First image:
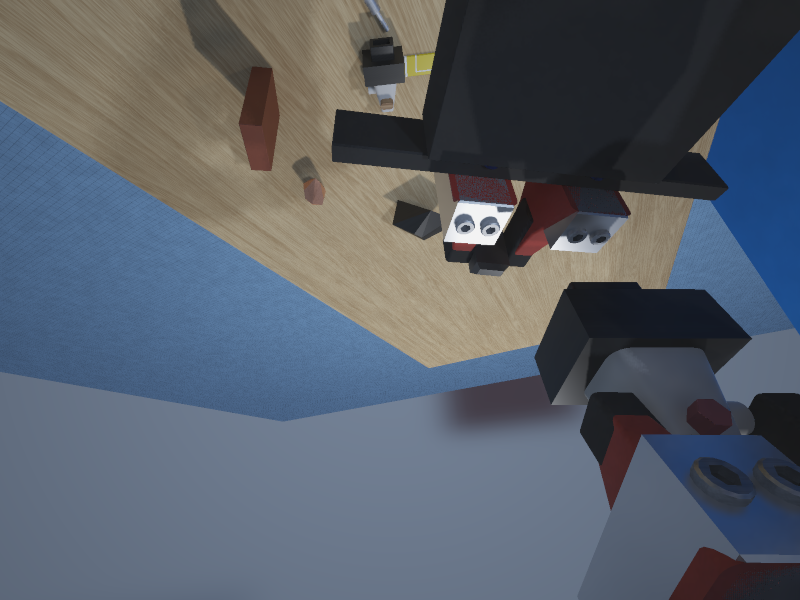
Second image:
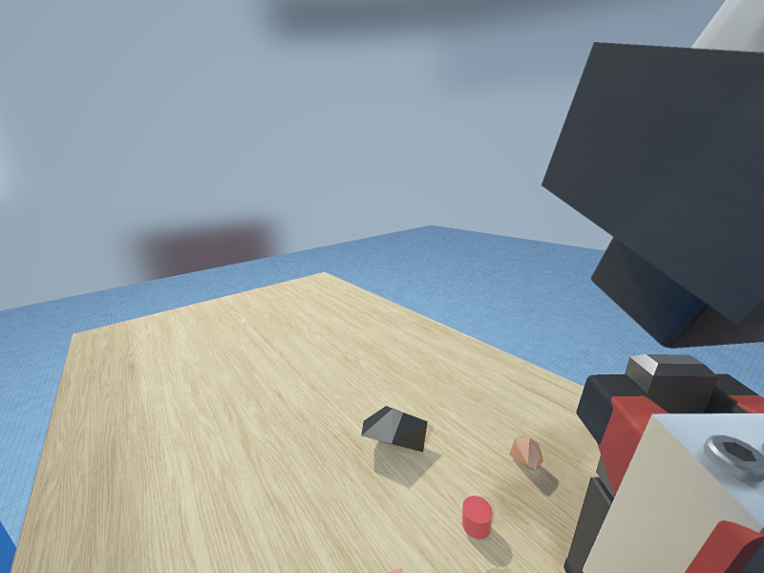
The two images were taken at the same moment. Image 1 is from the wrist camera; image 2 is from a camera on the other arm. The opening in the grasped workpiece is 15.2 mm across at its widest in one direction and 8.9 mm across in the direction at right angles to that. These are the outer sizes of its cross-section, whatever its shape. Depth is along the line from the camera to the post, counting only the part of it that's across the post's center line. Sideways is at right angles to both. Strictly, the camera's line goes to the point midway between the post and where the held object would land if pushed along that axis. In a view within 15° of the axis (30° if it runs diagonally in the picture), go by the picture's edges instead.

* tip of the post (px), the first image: (490, 272)
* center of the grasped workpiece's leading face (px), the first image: (594, 299)
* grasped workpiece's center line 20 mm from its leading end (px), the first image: (623, 346)
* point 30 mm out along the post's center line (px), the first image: (502, 341)
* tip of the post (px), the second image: (674, 359)
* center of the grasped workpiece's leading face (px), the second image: (685, 306)
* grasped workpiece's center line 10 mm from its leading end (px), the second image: (733, 247)
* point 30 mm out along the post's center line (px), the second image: (719, 229)
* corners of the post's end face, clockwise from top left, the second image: (645, 354), (689, 354), (704, 364), (658, 363)
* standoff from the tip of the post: 23 mm
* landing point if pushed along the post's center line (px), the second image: (643, 430)
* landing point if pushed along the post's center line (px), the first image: (575, 243)

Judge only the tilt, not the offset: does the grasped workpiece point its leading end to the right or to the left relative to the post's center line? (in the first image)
left

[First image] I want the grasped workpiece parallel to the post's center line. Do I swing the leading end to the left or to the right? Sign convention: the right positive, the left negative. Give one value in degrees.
6

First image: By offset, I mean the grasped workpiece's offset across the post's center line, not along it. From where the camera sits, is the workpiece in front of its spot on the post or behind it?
in front

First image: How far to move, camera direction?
5 mm away from the camera.

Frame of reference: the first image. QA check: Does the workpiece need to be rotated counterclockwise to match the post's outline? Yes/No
No

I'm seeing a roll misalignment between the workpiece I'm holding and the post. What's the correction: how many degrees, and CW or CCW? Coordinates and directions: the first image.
10° CW

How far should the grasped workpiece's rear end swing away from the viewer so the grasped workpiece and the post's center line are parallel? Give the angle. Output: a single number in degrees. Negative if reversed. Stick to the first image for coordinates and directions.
16

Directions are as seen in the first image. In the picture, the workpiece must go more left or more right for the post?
More left

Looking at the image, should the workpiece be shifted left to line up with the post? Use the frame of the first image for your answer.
Yes
